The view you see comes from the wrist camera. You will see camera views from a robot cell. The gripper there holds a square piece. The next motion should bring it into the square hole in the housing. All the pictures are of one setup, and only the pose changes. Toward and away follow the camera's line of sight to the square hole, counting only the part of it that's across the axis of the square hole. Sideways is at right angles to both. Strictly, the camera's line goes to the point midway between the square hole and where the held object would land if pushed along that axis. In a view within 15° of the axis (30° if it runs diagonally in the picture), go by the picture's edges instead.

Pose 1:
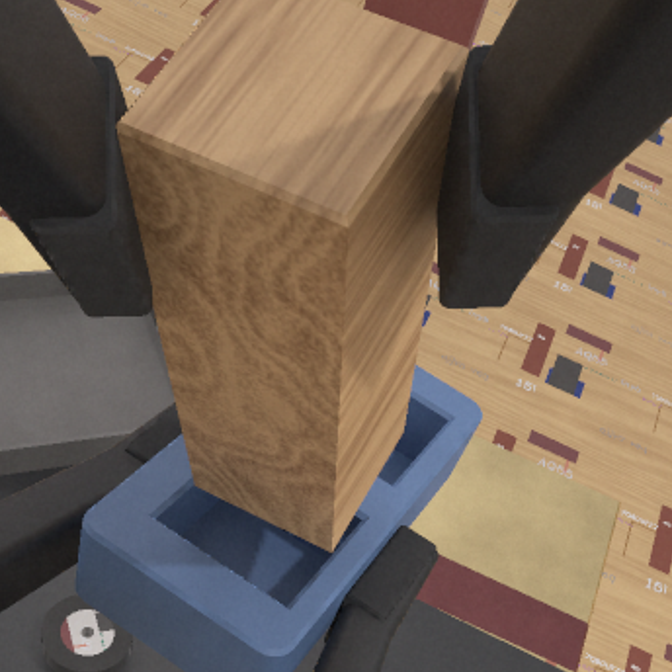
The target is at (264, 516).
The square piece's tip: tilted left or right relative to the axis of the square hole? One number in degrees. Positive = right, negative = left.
11.5
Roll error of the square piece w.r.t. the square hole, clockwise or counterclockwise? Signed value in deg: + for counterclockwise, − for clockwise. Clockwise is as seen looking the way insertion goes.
4.6
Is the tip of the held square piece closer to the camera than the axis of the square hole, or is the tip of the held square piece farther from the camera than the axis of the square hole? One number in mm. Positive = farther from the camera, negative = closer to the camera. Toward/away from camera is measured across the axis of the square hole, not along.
8.1
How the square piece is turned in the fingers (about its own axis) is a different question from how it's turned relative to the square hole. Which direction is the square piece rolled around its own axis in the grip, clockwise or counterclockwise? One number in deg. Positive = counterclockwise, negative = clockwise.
-29.9

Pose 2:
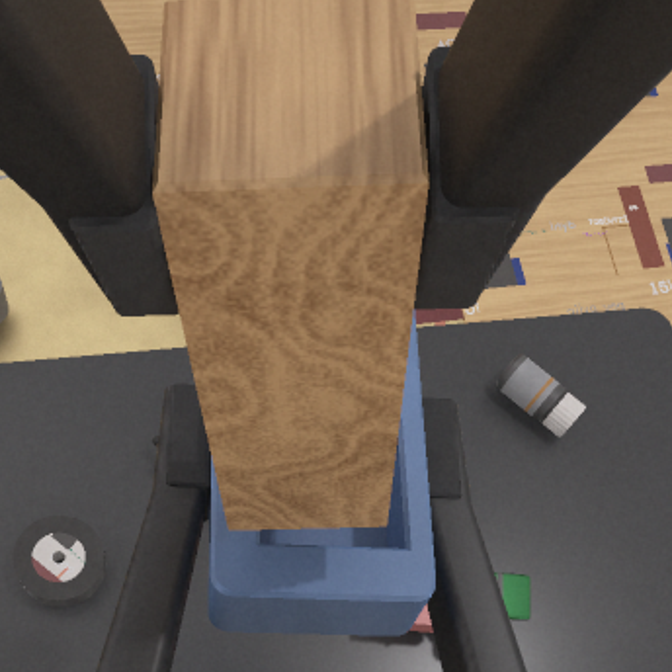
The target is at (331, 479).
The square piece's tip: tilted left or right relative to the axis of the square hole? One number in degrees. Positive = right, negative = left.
8.3
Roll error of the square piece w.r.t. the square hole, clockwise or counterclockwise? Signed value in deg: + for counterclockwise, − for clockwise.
-0.5
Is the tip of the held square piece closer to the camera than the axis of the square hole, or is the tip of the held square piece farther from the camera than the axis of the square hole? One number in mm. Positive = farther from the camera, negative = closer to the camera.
-6.5
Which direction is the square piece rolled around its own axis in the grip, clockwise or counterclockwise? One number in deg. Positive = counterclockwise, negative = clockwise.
-0.5

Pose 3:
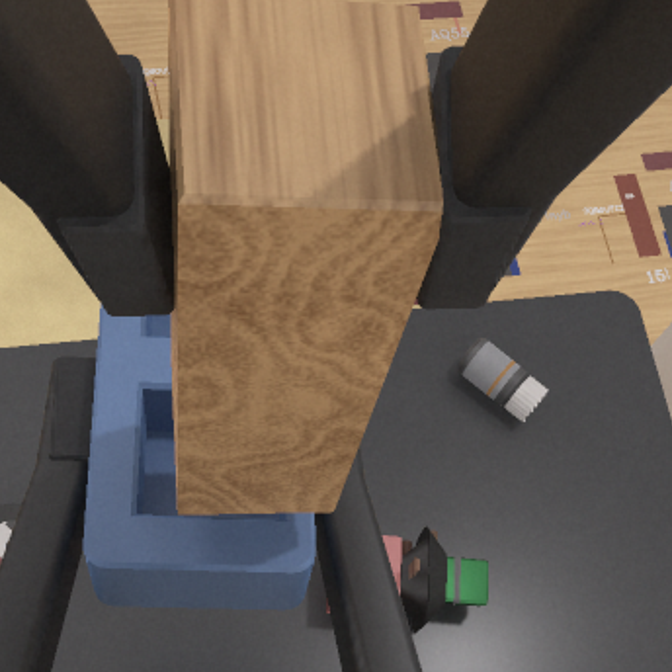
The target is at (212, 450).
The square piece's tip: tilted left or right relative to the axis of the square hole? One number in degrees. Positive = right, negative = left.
-1.7
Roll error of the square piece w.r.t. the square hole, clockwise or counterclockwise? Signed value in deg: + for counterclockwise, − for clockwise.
3.8
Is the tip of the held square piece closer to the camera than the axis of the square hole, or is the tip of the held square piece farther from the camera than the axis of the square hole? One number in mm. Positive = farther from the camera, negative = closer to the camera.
-5.6
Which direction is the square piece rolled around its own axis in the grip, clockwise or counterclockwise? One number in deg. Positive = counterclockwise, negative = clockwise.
3.4

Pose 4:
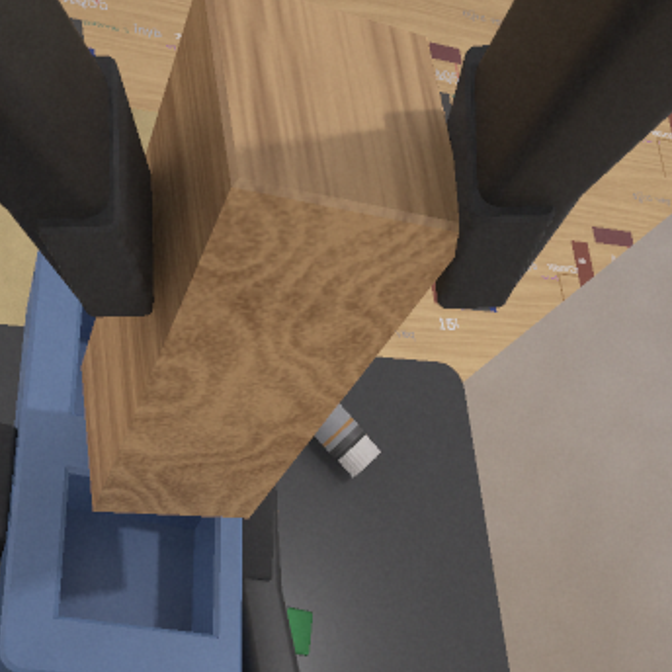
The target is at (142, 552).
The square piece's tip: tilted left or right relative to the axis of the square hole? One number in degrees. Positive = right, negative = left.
0.0
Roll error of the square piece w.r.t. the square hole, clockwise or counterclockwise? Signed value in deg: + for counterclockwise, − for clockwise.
7.6
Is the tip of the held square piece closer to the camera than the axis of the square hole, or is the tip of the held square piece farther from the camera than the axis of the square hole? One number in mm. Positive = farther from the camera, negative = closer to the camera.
15.0
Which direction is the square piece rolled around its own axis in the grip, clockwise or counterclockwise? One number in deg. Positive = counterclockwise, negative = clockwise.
7.3

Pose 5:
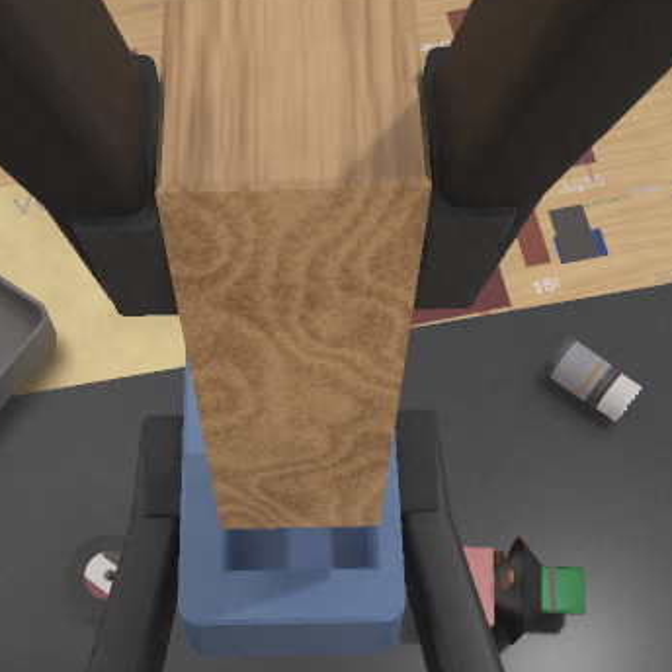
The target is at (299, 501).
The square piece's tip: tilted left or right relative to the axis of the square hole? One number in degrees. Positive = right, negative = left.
0.0
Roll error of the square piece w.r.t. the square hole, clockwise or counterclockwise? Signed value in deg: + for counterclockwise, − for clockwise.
0.0
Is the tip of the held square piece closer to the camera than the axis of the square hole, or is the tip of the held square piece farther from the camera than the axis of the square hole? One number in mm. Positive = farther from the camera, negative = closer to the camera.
0.0
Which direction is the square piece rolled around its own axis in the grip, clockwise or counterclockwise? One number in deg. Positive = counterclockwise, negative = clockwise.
0.0

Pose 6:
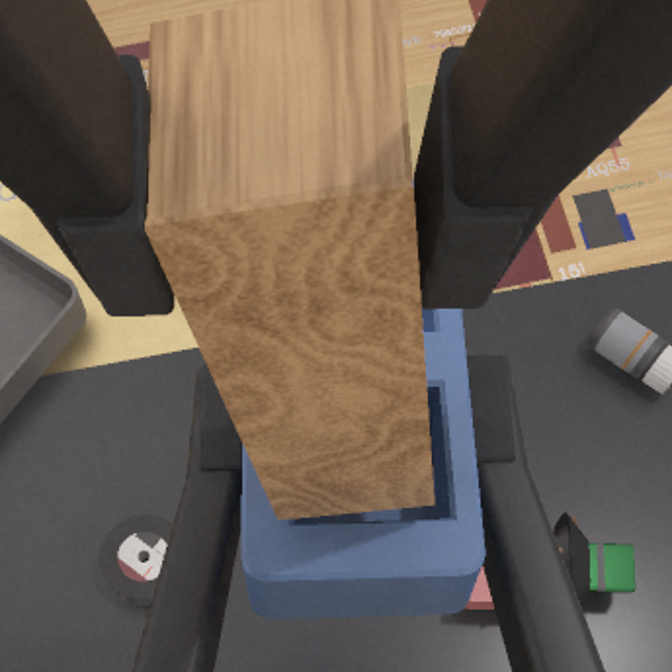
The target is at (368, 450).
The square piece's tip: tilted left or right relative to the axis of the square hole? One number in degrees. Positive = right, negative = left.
7.8
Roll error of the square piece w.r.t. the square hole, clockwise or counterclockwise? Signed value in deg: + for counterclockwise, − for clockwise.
0.0
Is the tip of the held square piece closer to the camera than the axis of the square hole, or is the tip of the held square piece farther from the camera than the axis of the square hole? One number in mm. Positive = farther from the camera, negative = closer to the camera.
-1.0
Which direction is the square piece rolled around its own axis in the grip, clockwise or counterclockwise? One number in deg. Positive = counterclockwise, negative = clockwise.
0.3

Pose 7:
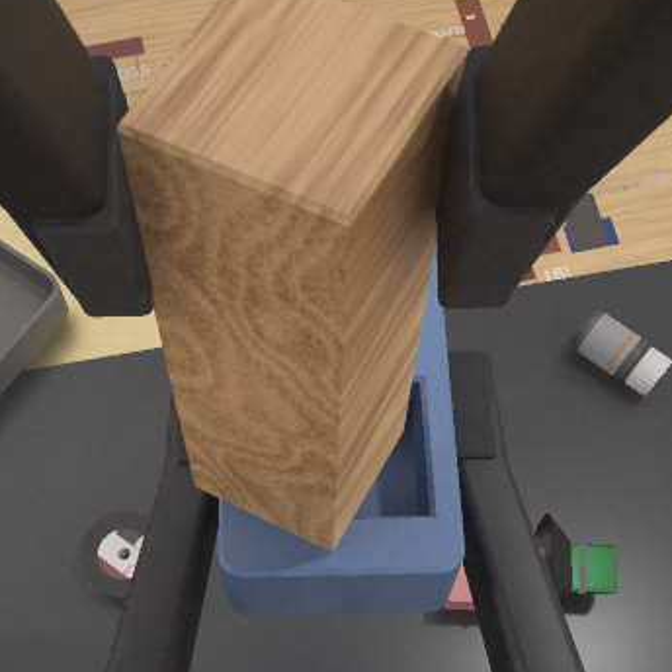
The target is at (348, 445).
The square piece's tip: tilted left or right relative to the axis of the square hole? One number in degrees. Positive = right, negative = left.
0.0
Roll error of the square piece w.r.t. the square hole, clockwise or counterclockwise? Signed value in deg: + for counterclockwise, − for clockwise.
-29.5
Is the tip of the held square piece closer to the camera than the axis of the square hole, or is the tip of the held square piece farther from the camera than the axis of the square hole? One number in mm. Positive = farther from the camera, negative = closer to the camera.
-3.7
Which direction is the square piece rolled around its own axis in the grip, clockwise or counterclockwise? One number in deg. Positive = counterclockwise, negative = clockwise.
-29.5

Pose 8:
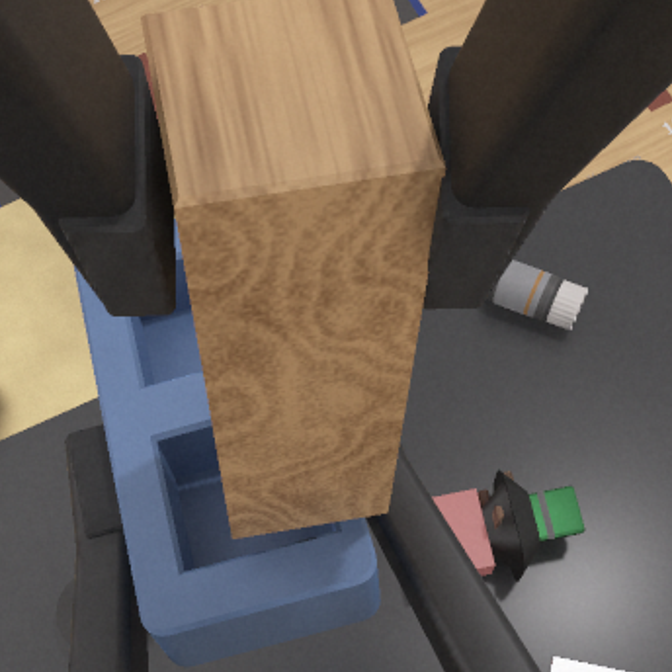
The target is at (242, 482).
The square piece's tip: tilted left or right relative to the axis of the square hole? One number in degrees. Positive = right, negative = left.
-6.3
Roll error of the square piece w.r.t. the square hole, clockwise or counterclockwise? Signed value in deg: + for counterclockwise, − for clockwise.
-3.0
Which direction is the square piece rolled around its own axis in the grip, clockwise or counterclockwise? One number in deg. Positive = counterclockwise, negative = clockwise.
9.4
